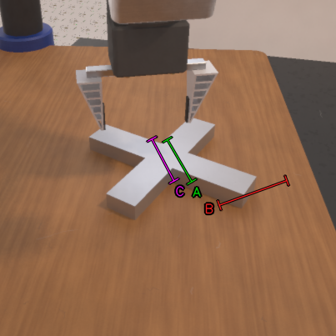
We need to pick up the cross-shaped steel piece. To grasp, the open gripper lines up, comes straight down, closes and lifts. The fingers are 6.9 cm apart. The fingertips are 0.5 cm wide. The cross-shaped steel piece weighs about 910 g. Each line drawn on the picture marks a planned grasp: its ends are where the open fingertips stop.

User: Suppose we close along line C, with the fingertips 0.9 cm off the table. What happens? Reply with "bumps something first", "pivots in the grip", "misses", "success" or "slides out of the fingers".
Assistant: success
